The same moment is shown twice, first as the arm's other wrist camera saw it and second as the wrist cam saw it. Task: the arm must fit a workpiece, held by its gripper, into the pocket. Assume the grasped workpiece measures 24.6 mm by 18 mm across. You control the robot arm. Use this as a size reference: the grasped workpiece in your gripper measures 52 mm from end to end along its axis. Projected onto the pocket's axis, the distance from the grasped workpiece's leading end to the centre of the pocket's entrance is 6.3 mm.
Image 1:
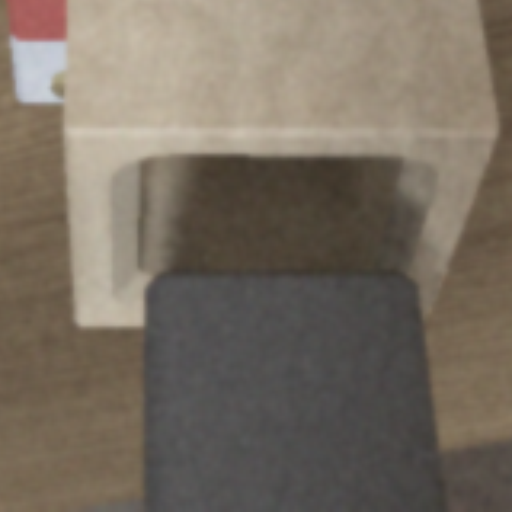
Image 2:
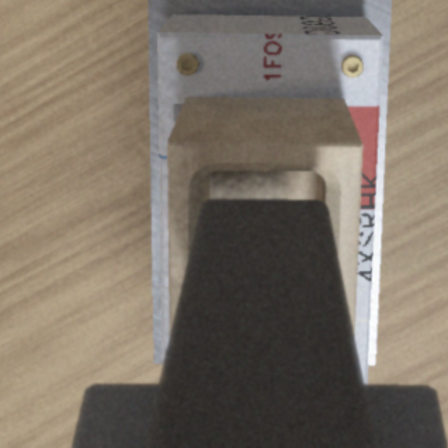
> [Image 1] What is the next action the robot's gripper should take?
It's lined up and straight, so slide it straight in.
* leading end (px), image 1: (270, 331)
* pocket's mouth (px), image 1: (265, 241)
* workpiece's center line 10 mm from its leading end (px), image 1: (280, 492)
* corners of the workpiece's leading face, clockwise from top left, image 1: (156, 268), (408, 268), (369, 385), (152, 385)
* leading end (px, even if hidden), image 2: (263, 278)
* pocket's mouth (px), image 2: (263, 255)
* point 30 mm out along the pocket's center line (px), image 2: (262, 396)
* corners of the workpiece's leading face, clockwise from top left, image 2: (204, 201), (324, 202), (319, 352), (205, 352)
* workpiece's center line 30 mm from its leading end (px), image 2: (261, 441)
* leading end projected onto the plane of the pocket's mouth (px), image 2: (263, 256)
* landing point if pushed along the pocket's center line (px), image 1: (265, 240)
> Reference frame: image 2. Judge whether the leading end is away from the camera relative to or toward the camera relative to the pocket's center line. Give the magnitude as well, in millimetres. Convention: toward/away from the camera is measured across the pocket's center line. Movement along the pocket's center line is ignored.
away, 0.1 mm
